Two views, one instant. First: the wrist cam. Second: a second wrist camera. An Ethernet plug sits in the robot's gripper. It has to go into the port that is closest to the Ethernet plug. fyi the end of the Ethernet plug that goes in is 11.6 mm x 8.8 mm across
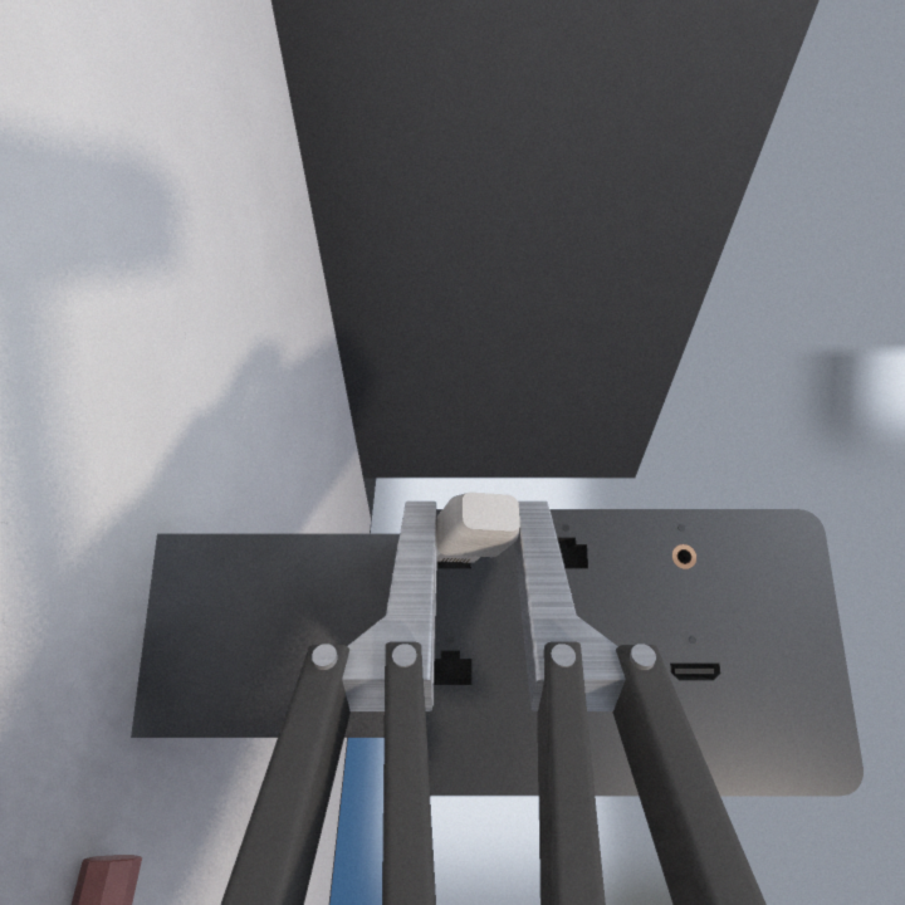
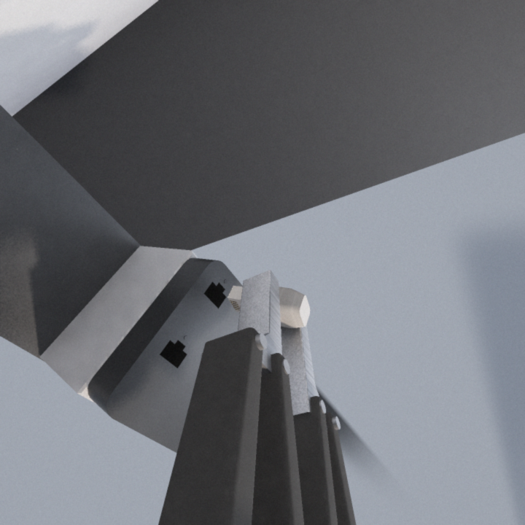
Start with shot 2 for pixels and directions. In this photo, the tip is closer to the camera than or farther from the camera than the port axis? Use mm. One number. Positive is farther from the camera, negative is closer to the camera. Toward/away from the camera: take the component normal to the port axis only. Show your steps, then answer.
Tip at (234,298), port at (215,295)
Gap along the axis ≈ 12.0 mm
Pushed straight in, it lands at (217,295)
Its miss has a component of 1.9 px farther from the camera
Scale that way ≈ 1.61 px/mm
Offset = 1.9 / 1.61 = 1.2 mm
Answer: 1.2
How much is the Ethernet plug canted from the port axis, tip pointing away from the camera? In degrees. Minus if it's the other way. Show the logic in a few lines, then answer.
Tip at (234,298)
30 mm back along its center line: (296,309)
If it were straight, that would be at (284,310)
The difference has a component of 14.0 px farther from the camera
At about 1.5 px/mm, that's 14.0 / 1.5 = 9.3 mm
Its back end leans asin(9.3 / 30) = 18° that way, so its tip points closer to the camera
Answer: -18
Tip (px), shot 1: (453,550)
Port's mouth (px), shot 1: (450,556)
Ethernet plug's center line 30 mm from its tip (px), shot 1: (486,516)
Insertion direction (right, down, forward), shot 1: [0.00, 0.25, 0.97]
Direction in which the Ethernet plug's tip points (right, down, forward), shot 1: [-0.26, 0.42, 0.87]
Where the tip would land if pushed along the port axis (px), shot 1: (453,553)
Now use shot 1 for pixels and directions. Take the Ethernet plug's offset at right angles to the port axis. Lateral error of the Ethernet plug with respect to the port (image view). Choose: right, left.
Right
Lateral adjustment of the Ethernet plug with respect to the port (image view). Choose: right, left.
Left
